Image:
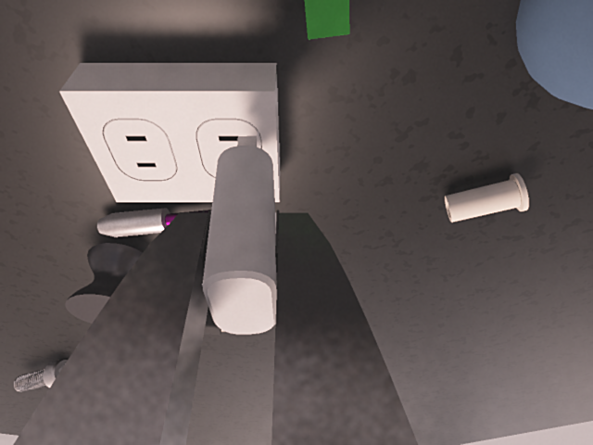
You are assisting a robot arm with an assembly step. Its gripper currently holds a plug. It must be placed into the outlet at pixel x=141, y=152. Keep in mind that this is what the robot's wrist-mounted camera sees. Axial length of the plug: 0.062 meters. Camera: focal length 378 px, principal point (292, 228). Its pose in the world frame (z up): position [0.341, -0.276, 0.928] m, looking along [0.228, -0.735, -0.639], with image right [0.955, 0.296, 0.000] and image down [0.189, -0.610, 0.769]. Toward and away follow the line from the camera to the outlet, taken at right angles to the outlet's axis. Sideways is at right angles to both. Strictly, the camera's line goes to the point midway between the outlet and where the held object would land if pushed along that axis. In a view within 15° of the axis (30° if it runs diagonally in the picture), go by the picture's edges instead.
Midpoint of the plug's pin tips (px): (249, 151)
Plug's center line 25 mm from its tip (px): (247, 202)
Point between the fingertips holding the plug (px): (246, 230)
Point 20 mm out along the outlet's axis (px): (126, 189)
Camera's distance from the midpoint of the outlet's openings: 15.8 cm
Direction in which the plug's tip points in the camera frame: [-0.05, -0.77, 0.64]
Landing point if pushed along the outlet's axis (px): (250, 139)
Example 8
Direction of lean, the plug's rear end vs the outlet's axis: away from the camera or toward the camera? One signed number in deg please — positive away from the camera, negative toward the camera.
-1.1
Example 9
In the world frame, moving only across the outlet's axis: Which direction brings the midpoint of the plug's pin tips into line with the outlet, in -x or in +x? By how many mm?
-x, 38.4 mm
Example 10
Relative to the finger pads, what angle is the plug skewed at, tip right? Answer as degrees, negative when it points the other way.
-2.8
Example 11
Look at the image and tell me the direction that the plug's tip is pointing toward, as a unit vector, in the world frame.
[-0.05, -0.02, -1.00]
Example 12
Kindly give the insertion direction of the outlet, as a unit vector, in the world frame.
[0.00, 0.00, -1.00]
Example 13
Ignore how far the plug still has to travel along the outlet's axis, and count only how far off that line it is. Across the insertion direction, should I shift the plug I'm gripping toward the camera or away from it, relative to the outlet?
I should shift it away from the camera.
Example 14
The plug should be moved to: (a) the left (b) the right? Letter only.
a
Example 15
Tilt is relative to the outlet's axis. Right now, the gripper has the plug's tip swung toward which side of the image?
Left
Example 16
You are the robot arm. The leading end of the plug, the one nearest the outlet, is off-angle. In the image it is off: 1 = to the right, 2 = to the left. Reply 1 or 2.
2
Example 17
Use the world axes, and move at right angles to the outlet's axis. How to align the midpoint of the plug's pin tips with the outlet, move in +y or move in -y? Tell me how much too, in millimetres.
-y, 18.1 mm
